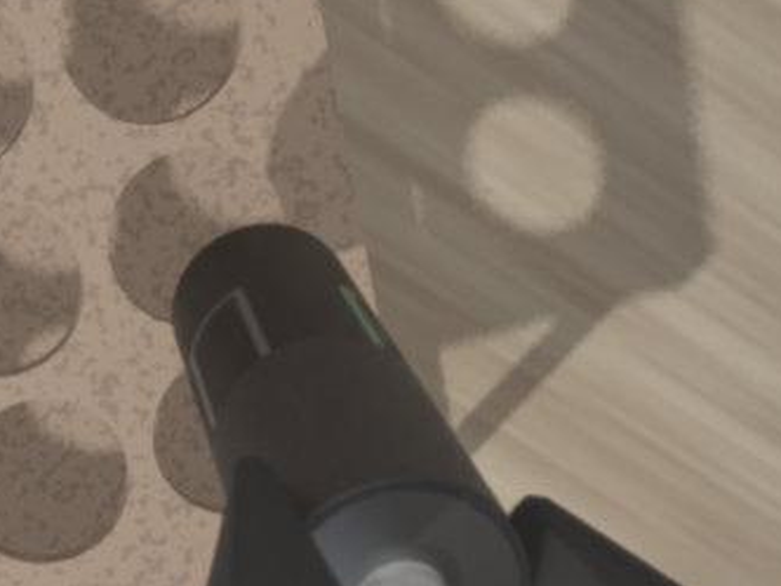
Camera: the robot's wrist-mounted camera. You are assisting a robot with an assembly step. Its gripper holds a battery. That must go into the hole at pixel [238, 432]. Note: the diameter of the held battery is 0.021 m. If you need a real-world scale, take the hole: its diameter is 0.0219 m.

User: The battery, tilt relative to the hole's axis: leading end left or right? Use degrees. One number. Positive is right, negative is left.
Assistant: 2

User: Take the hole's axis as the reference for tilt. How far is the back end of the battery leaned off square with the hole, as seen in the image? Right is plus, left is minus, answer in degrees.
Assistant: -2°

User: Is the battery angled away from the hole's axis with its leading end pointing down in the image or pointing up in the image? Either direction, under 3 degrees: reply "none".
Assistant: up

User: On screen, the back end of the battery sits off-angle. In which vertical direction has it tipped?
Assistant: Down

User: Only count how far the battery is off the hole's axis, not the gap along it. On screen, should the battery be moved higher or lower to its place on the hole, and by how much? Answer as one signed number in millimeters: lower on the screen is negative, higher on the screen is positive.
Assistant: -18.0 mm

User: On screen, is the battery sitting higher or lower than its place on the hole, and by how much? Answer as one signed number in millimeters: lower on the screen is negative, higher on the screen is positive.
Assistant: +18.0 mm
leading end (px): (261, 309)
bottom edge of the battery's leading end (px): (254, 393)
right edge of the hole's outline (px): (325, 432)
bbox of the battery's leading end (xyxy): [171, 222, 351, 392]
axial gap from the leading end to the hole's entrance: 11.5 mm
